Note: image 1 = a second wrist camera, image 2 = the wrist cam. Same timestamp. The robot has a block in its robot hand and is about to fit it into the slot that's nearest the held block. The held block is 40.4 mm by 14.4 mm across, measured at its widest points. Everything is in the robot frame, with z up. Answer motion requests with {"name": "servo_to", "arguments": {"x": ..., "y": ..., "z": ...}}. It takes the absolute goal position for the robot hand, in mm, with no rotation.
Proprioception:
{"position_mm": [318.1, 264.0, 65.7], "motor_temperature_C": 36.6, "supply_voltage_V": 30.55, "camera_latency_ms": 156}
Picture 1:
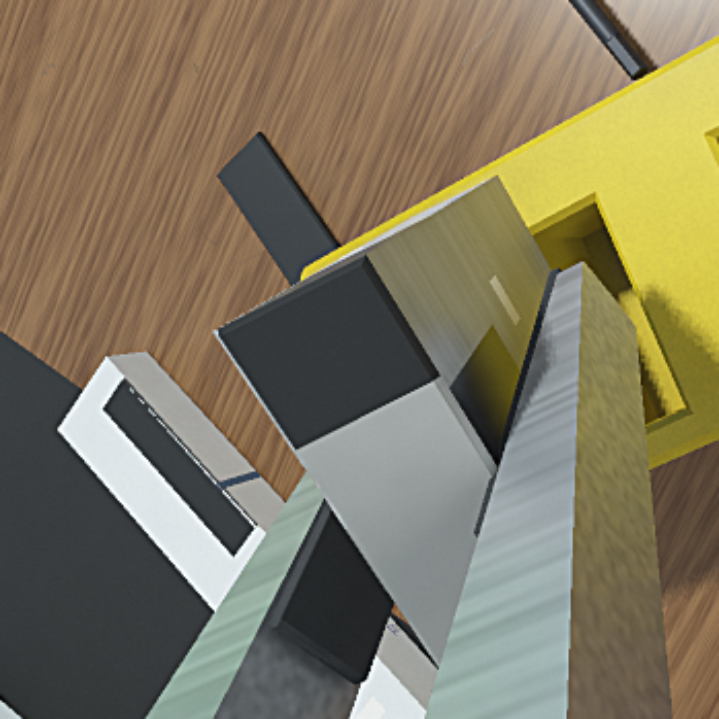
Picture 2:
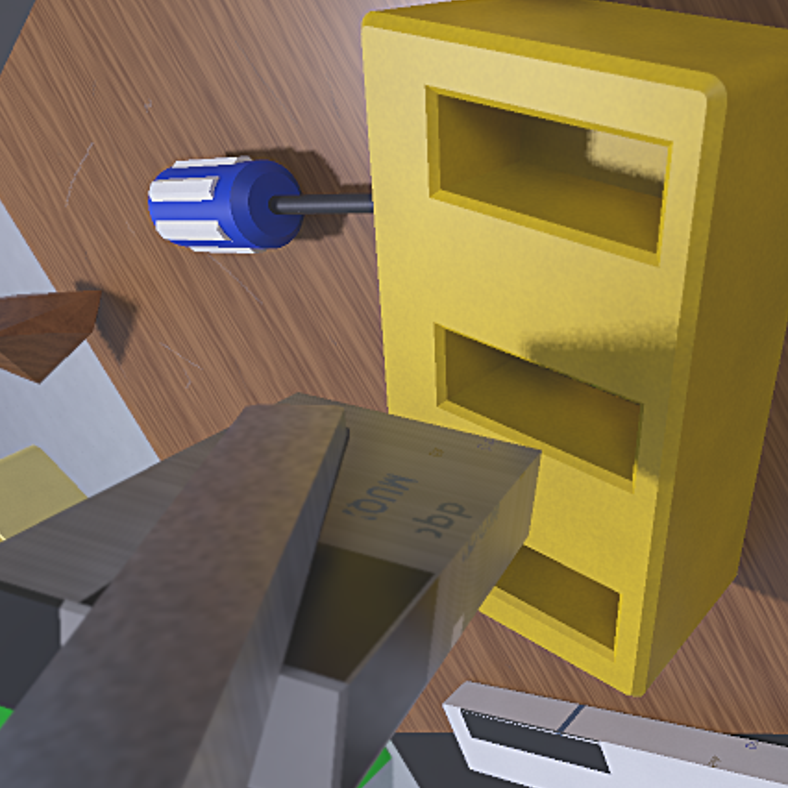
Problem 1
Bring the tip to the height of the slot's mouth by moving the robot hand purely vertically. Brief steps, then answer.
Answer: Now at [318.1, 264.0, 65.7]
Move by [0.0, 0.0, -24.8]
x: 318.1 + 0.0 = 318.1
y: 264.0 + 0.0 = 264.0
z: 65.7 - 24.8 = 40.9
Final answer: {"name": "servo_to", "arguments": {"x": 318.1, "y": 264.0, "z": 40.9}}
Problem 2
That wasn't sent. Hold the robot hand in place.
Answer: {"name": "servo_to", "arguments": {"x": 318.1, "y": 264.0, "z": 65.7}}
